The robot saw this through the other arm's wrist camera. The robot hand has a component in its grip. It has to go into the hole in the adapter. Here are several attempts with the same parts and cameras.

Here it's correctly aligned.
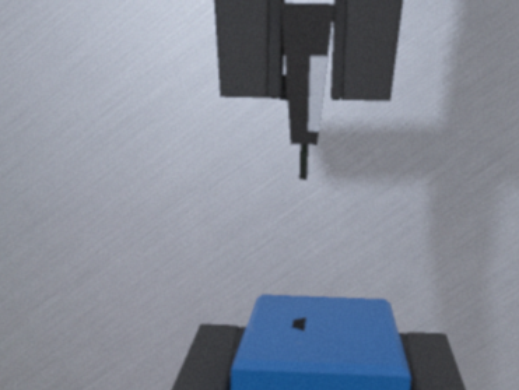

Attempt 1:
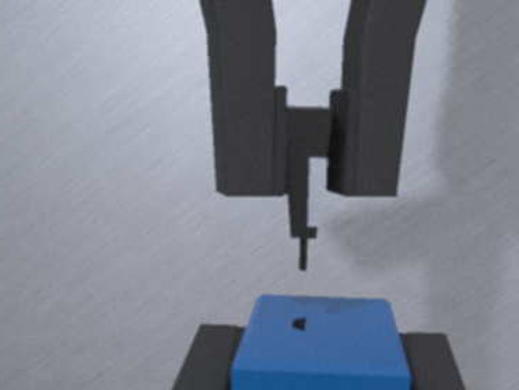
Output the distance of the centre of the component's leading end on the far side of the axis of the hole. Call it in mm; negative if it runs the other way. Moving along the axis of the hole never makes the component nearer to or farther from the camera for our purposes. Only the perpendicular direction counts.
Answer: 0.0

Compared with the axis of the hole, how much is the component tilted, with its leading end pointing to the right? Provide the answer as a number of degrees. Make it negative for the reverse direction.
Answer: 0

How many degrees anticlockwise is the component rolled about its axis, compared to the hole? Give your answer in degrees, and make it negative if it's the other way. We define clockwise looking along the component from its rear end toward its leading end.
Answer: 0

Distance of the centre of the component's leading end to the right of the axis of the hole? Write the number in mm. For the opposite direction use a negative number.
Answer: 0.5

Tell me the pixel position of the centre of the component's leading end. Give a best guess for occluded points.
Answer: [303, 267]

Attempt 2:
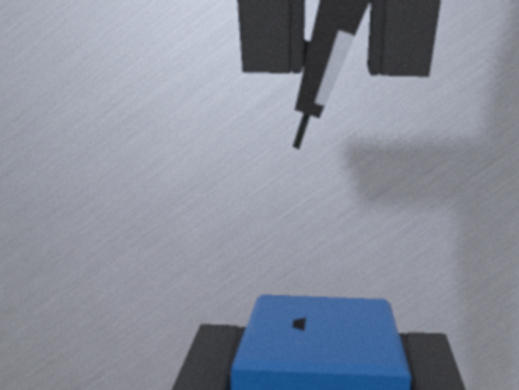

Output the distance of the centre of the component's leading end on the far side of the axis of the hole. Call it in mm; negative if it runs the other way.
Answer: 0.9

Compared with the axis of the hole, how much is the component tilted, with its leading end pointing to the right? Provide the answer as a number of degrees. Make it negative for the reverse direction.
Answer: -17

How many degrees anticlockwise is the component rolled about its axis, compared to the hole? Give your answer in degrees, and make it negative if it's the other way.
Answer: 1

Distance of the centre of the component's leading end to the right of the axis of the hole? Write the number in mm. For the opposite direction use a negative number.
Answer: -1.6

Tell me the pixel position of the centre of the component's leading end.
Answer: [296, 146]

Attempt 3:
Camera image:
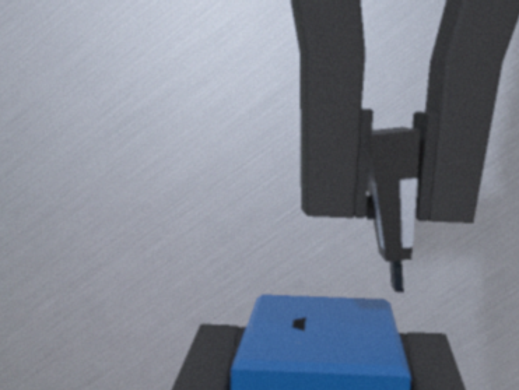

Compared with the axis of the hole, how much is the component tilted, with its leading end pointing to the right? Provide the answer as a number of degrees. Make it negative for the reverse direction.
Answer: 7

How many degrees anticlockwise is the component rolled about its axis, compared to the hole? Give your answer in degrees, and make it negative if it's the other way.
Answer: 5

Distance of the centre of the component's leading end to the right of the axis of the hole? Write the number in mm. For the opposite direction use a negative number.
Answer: 19.2

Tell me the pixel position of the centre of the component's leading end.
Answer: [396, 288]

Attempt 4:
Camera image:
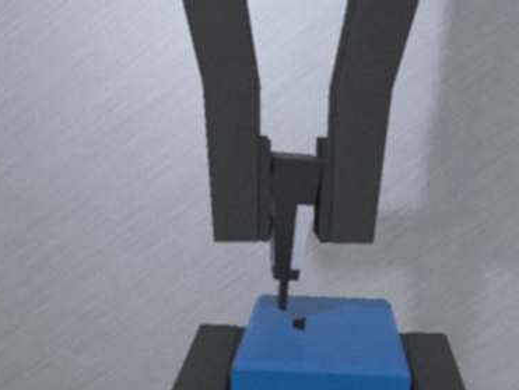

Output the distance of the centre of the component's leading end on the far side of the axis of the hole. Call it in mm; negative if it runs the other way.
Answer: 3.8

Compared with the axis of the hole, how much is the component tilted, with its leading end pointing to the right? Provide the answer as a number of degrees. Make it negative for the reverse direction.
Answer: -4

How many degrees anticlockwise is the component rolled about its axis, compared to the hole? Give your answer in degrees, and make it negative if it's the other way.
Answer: 7

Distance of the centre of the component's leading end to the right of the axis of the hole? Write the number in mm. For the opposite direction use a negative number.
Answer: -3.7

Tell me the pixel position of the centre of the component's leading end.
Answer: [281, 306]

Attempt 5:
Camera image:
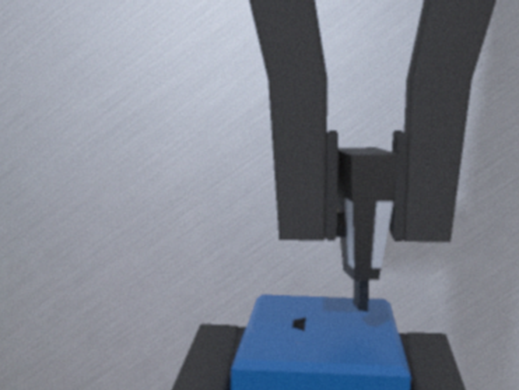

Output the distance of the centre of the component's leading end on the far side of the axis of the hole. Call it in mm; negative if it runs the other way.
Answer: -0.5

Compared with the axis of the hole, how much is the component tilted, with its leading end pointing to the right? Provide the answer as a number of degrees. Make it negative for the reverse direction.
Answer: 1

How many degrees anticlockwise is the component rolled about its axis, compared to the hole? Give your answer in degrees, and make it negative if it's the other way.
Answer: 12

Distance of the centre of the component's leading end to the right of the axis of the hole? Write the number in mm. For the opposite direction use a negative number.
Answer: 12.1

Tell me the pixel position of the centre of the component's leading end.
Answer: [359, 307]

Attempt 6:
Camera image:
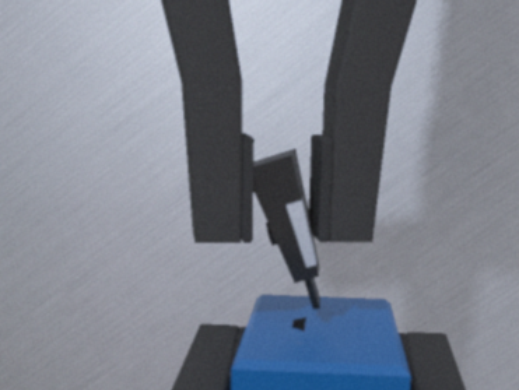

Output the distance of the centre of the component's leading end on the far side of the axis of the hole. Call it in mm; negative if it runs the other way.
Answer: 1.4

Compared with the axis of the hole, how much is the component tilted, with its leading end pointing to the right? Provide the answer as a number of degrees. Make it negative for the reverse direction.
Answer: 19

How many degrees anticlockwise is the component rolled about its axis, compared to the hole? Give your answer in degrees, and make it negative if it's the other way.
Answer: 0

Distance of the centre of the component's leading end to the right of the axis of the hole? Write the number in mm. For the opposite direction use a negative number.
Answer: 3.5

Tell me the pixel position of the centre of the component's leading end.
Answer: [316, 305]

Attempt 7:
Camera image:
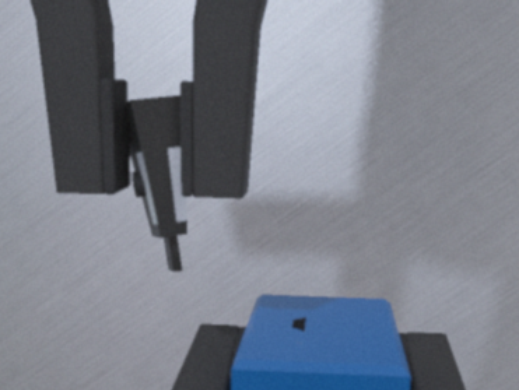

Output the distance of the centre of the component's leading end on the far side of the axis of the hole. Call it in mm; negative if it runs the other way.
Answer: -7.5

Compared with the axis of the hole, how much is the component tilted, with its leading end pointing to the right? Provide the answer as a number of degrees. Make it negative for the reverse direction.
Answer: 8

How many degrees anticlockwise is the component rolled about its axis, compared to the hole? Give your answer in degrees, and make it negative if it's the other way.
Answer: 22

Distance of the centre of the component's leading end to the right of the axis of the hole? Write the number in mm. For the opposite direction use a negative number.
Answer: -24.3

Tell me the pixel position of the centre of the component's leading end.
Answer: [174, 270]
